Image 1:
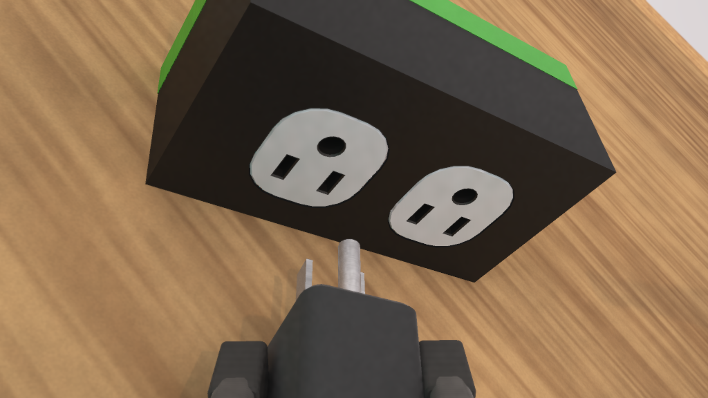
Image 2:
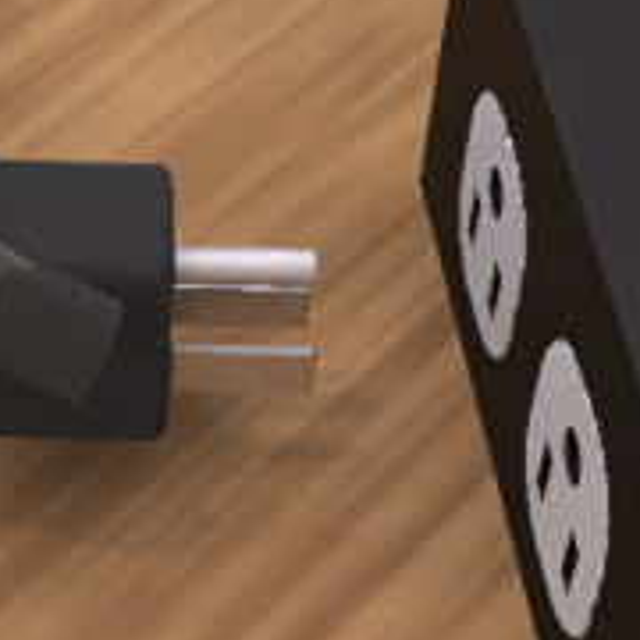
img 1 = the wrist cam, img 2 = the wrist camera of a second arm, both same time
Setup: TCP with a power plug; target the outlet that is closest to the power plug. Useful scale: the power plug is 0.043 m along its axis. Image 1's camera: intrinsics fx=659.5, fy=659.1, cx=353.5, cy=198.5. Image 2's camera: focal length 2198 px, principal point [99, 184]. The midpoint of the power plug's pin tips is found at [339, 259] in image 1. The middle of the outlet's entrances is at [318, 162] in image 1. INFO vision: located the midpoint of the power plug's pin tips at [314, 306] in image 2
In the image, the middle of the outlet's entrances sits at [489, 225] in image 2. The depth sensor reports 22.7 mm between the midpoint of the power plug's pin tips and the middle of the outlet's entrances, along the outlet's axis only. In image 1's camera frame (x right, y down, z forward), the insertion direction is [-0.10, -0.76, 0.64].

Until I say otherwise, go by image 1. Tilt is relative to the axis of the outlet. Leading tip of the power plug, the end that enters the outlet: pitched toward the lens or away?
Away
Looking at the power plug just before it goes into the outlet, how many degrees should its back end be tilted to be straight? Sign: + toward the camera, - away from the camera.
-4°
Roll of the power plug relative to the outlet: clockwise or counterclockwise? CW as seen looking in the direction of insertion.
Counterclockwise
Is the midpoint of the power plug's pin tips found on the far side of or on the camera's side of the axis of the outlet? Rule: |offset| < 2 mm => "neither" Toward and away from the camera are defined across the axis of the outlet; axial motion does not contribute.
Far side
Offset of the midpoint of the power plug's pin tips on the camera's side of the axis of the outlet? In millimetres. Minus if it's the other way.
-8.4
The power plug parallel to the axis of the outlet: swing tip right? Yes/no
No
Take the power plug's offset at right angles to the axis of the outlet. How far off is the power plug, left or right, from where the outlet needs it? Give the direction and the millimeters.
2.6 mm right
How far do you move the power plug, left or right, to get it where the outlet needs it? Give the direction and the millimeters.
2.6 mm left
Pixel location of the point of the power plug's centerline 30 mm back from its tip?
[338, 381]
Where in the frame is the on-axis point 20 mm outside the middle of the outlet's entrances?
[324, 228]
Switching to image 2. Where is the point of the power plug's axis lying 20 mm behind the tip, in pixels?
[153, 302]
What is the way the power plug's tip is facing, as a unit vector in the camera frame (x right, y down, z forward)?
[1.00, 0.03, -0.01]
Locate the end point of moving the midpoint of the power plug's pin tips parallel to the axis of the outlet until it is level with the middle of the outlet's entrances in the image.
[495, 296]
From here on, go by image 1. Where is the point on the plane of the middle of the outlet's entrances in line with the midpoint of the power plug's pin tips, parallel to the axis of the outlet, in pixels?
[331, 184]
